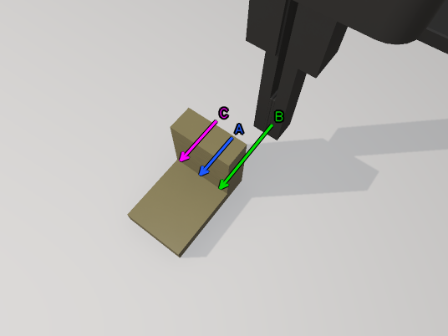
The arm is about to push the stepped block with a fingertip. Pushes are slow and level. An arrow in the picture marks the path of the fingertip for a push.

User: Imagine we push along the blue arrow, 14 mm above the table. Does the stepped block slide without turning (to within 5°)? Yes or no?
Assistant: Yes
